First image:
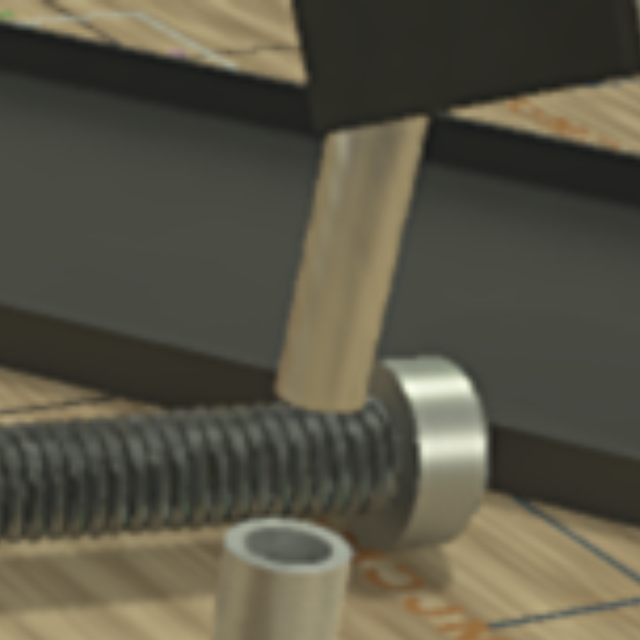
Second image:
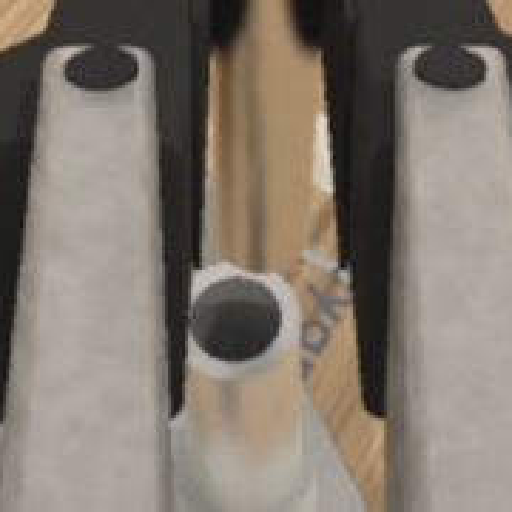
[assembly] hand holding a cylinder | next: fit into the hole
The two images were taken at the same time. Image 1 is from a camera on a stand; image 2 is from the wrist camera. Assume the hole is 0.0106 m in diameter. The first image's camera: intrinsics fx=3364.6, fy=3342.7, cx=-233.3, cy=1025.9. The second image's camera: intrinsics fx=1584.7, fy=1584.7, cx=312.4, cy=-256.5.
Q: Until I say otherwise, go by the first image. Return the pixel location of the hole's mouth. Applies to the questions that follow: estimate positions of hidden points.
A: (287, 545)
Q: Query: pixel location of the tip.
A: (319, 395)
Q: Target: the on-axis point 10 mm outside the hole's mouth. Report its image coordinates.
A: (300, 466)
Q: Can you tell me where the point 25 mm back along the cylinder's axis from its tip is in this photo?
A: (365, 183)
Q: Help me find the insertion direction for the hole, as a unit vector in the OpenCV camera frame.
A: [-0.06, 0.84, 0.54]
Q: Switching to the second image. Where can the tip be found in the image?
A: (262, 230)
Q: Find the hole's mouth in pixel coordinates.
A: (235, 318)
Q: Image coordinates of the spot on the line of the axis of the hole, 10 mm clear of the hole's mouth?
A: (232, 272)
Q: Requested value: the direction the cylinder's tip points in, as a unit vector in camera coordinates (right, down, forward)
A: [-0.03, 0.72, 0.69]
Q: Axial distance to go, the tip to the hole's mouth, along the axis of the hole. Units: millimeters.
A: 17.5 mm
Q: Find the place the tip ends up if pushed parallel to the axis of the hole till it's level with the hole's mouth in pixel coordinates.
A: (265, 313)
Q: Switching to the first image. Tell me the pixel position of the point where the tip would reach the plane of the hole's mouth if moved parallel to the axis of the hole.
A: (296, 535)
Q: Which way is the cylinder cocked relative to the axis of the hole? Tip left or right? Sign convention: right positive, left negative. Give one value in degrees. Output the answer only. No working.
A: -3
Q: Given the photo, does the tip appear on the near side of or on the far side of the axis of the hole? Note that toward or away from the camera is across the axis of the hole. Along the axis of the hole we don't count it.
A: Far side
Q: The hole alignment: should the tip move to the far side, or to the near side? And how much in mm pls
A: Near side, 3.4 mm
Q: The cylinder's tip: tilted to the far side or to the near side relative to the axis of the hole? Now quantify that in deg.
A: Near side, 1 degree
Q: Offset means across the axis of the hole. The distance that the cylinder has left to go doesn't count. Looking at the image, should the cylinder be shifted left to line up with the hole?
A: Yes
